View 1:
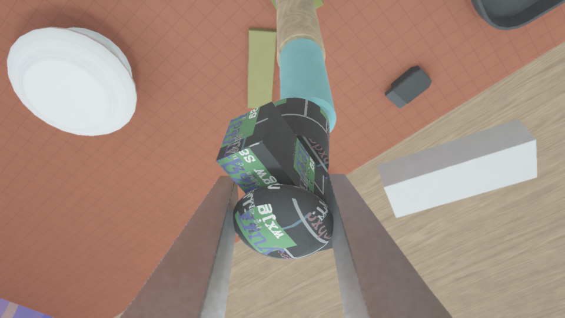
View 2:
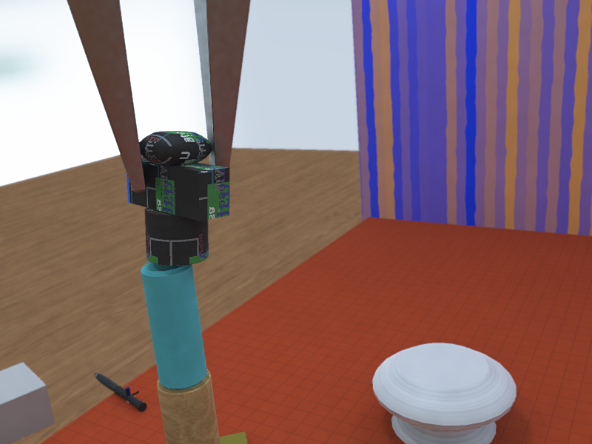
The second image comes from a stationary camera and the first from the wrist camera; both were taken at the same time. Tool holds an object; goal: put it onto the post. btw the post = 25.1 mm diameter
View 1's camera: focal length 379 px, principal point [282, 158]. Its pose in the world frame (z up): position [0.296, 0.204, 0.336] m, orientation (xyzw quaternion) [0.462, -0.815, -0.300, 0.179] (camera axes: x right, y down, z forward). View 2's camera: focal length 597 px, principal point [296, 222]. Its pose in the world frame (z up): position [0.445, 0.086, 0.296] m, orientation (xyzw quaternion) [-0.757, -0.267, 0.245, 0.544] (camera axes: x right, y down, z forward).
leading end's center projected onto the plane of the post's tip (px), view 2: [178, 261]
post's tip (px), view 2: [166, 263]
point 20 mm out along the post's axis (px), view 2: [160, 225]
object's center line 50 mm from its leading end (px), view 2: [175, 156]
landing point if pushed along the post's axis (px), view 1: [295, 122]
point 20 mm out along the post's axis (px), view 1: [311, 151]
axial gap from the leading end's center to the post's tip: 2.4 mm

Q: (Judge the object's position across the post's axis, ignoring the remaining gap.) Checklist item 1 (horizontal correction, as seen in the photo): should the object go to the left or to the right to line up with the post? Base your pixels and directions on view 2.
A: Left

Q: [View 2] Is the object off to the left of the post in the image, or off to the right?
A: It's off to the right.
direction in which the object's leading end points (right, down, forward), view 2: [-0.02, 0.97, 0.22]
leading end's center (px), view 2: [177, 256]

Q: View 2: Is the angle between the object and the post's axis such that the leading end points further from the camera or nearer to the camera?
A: nearer

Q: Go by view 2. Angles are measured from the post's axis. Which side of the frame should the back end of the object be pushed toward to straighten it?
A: Left

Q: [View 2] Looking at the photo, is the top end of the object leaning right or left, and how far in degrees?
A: Right, 7°
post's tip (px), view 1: [308, 123]
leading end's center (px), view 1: [295, 125]
